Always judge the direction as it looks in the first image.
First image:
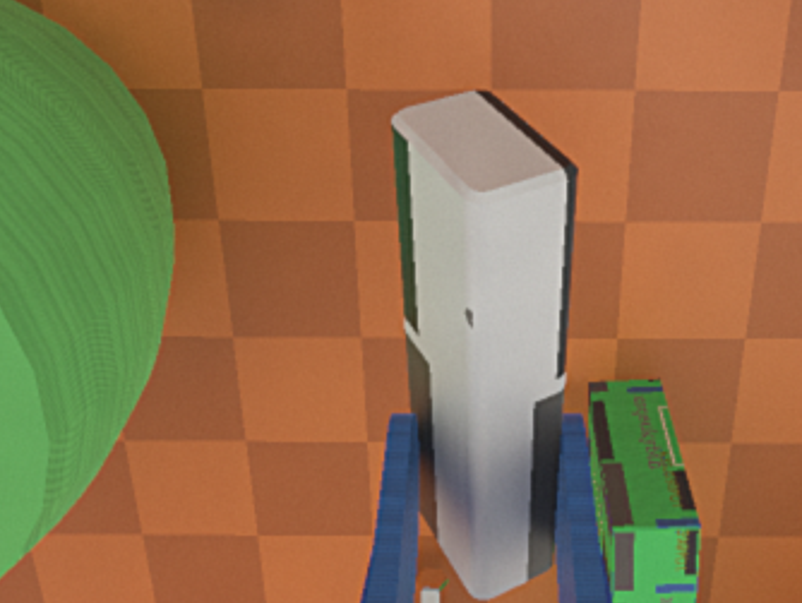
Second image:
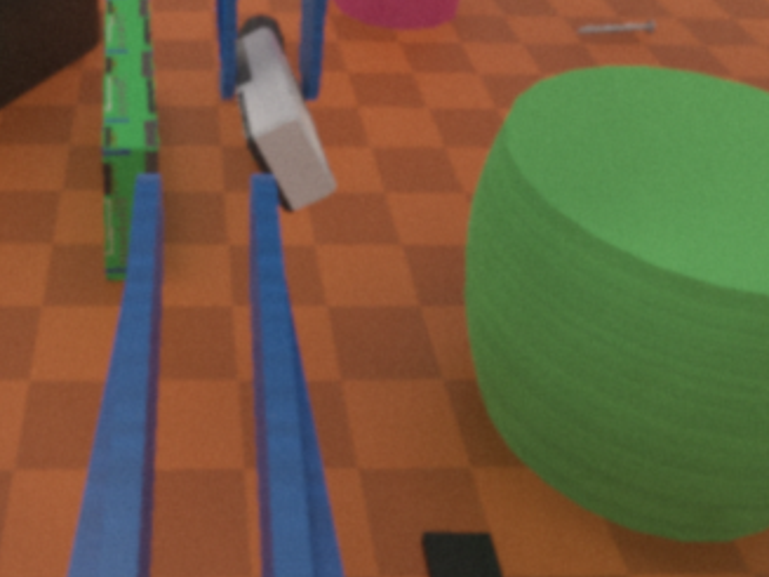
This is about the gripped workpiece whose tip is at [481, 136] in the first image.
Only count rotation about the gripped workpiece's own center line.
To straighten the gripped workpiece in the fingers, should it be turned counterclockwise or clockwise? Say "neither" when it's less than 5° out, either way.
Clockwise
